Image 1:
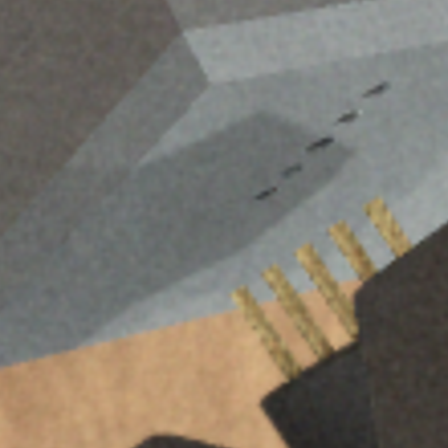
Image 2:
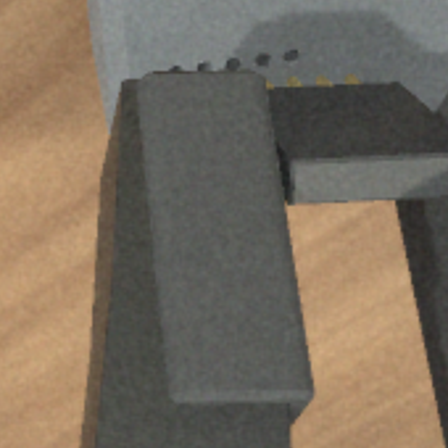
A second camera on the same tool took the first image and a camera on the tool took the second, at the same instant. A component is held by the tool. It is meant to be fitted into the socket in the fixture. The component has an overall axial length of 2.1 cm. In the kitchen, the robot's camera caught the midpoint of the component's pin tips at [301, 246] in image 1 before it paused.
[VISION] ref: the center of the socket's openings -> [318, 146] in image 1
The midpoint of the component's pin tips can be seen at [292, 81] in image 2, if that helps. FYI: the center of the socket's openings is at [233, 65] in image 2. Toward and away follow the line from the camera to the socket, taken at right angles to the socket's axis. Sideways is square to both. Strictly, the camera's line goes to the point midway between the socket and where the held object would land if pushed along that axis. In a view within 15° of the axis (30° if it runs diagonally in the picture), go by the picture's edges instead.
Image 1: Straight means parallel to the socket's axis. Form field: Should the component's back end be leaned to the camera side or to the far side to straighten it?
The back end should be leaned 15° to the camera side.
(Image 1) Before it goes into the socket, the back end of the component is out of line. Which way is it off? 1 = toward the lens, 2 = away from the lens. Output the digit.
2
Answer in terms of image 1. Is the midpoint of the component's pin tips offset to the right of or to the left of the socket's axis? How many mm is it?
3.0 mm left
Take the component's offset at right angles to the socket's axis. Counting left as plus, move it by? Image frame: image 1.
-3.0 mm
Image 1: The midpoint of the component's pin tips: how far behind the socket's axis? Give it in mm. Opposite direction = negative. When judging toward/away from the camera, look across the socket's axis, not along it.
+3.1
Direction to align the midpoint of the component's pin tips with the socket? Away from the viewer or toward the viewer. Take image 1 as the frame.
Toward
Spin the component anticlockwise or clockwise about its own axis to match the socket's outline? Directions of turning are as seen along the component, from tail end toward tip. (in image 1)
Anticlockwise
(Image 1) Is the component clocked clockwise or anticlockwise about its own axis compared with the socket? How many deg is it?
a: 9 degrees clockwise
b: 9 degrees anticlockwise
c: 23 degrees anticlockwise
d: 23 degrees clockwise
a
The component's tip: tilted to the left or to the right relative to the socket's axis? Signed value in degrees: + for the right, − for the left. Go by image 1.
-7
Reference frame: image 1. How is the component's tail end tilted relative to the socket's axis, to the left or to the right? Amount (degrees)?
7 degrees right
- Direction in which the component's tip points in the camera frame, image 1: [-0.54, -0.84, 0.07]
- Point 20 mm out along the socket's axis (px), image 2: [283, 213]
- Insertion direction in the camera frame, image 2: [-0.02, -0.61, 0.79]
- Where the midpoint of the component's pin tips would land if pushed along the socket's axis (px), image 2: [283, 58]
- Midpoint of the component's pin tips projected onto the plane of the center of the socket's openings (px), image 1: [271, 188]
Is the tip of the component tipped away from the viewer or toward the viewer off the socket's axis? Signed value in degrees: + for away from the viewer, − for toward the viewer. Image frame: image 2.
+13
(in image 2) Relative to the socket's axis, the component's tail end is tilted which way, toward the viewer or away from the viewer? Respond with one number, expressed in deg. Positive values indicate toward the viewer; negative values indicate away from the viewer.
+13
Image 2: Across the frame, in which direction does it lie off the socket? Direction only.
right
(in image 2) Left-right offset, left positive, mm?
-4.2 mm
